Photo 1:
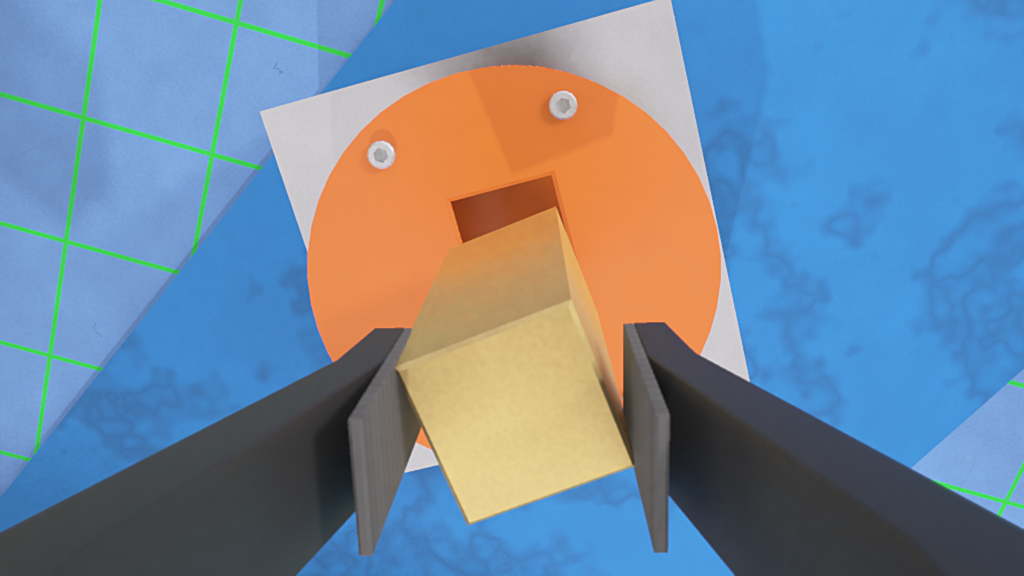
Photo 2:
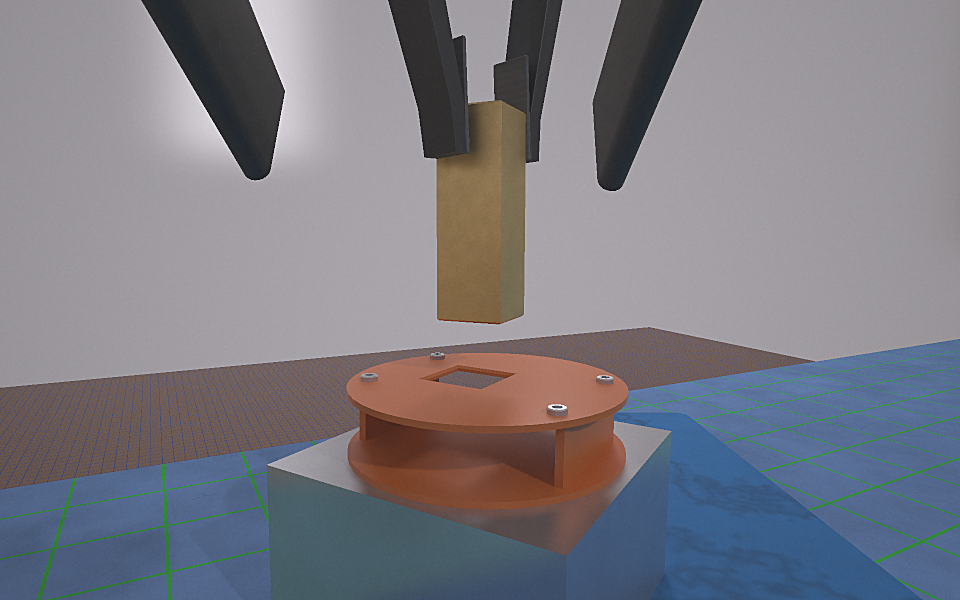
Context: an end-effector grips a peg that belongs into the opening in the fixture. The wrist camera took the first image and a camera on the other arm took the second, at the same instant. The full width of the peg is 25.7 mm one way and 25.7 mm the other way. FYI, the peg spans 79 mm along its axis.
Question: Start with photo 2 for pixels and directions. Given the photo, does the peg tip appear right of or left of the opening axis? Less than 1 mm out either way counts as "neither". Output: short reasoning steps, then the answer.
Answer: Tip at x=481, y=318, opening at x=468, y=376
Gap along the axis ≈ 23.4 mm
Pushed straight in, it lands at x=481, y=377
Its miss has a component of 12.6 px right
Scale that way ≈ 2.53 px/mm
Offset = 12.6 / 2.53 = 5.0 mm
So: right

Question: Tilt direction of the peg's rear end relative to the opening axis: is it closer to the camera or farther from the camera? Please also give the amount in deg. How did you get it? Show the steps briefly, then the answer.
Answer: If it were straight, the peg would be seen about 81° from end-on
It's seen about 82° from end-on
Its rear end leans 82 - 81 = 1° farther from the camera, so its tip points closer to the camera
So: farther, 1°

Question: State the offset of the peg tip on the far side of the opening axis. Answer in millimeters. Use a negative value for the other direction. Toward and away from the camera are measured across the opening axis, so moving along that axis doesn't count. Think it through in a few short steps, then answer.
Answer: Tip at x=481, y=318, opening at x=468, y=376
Gap along the axis ≈ 23.4 mm
Pushed straight in, it lands at x=481, y=377
Its miss has a component of 0.8 px closer to the camera
Scale that way ≈ 0.62 px/mm
Offset = 0.8 / 0.62 = 1.3 mm
So: -1.3

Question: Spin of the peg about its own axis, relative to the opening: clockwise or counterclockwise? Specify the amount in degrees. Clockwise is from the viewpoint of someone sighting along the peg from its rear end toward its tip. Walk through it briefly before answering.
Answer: Across its tip, its midline runs from x=453, y=316 to x=511, y=320
Matched to the opening, that would run from x=455, y=316 to x=509, y=320
So it's rolled about 7° counterclockwise
So: counterclockwise, 7°

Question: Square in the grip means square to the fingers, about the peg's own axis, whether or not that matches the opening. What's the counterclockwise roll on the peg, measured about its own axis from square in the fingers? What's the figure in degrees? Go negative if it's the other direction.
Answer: 20
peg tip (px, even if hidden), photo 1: x=523, y=279
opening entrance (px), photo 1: x=513, y=239
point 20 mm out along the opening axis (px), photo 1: x=511, y=257
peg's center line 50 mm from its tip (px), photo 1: x=520, y=350
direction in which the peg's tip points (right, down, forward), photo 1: [0.02, -0.26, 0.96]
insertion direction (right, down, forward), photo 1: [0.03, -0.27, 0.96]
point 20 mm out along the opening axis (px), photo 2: x=468, y=326
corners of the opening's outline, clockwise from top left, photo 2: x=422, y=378, x=458, y=365, x=513, y=373, x=480, y=388
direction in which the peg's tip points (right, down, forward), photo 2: [0.00, 0.99, 0.11]
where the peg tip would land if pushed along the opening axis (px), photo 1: x=524, y=256
